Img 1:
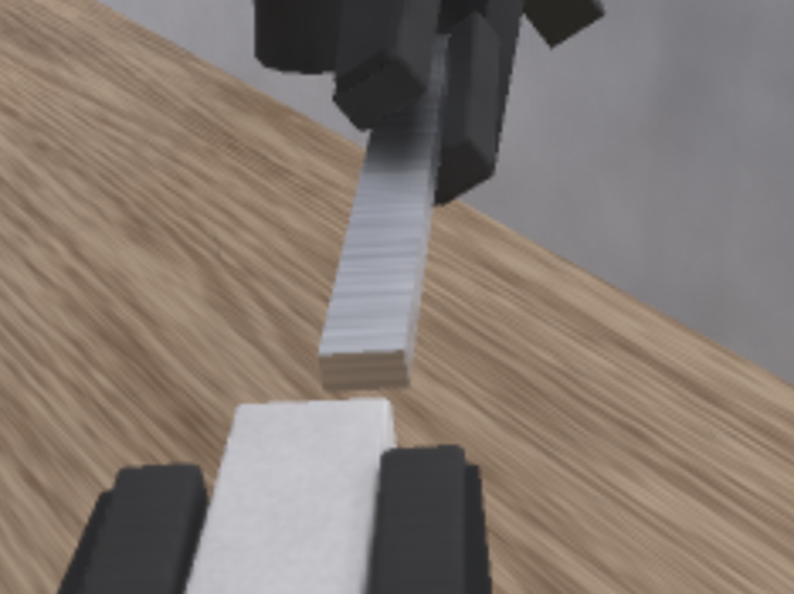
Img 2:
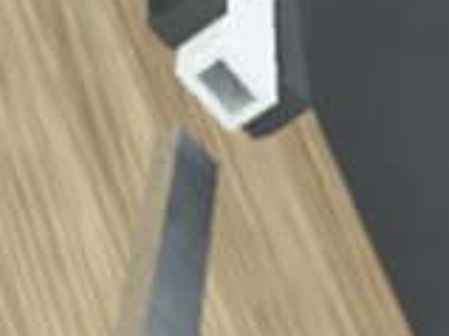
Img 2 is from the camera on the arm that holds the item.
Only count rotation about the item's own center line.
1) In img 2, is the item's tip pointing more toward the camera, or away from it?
Away
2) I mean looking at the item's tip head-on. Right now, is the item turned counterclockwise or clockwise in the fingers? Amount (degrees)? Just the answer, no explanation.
31° clockwise
